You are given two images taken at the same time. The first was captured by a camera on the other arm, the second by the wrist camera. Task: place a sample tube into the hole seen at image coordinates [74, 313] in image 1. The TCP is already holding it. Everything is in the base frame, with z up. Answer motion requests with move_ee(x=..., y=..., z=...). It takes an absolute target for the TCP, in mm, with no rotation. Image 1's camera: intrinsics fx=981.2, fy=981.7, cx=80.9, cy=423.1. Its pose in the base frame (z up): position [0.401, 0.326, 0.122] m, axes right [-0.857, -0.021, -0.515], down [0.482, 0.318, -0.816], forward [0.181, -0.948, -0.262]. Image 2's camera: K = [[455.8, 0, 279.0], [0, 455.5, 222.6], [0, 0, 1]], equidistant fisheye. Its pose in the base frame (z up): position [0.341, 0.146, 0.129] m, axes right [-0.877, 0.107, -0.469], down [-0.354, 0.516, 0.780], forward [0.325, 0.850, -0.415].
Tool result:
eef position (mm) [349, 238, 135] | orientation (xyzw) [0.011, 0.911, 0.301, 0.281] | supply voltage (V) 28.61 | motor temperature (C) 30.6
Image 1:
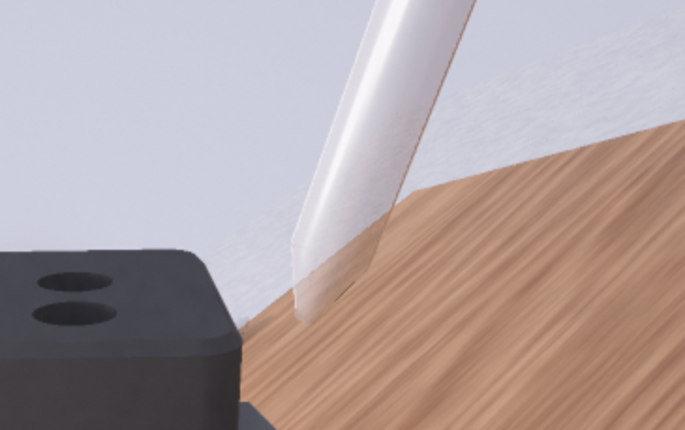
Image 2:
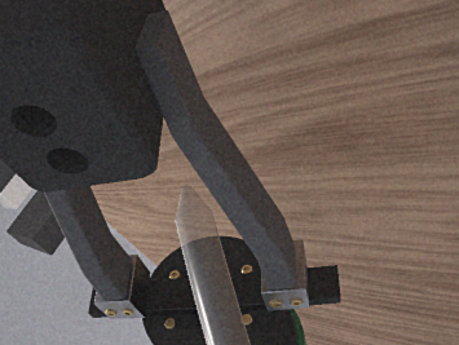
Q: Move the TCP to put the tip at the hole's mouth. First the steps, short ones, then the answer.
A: Now at [349, 238, 135]
Move by [22, -12, 11]
x: 349 + 22 = 371
y: 238 - 12 = 226
z: 135 + 11 = 146
=> move_ee(x=371, y=226, z=146)
